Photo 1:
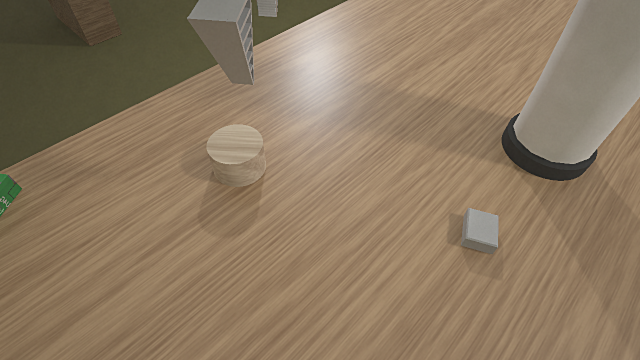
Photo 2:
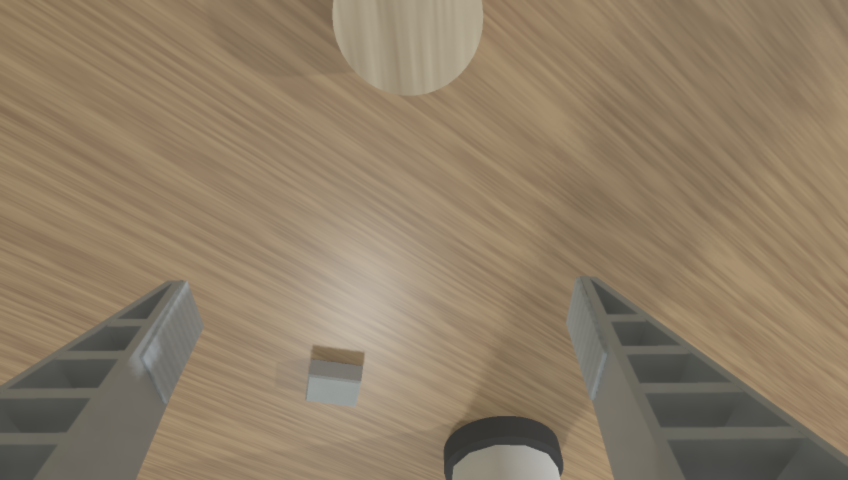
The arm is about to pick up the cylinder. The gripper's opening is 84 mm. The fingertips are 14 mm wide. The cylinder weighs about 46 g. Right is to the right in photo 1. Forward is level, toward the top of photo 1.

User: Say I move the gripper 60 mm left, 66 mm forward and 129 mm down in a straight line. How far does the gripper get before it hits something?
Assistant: About 133 mm
